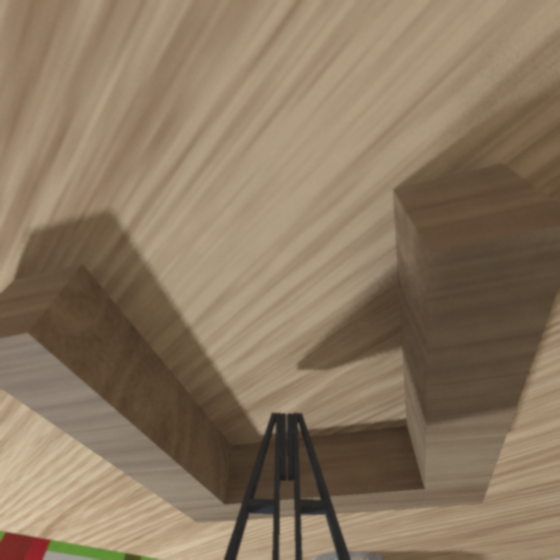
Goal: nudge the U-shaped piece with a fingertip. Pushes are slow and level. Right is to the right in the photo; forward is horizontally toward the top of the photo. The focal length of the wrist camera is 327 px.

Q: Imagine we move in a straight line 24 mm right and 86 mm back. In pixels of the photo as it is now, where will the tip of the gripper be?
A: [329, 494]

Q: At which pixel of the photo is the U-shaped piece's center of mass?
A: [299, 430]

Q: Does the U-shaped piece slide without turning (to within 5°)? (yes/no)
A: yes

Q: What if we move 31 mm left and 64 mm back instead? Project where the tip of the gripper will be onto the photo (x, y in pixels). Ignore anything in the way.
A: [223, 478]
